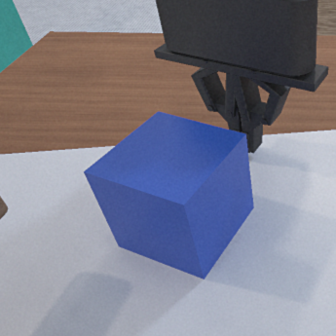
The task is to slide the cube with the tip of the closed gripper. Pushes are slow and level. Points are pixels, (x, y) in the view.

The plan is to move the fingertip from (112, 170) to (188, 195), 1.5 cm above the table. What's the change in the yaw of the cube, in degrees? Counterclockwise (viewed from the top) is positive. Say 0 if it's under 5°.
-19
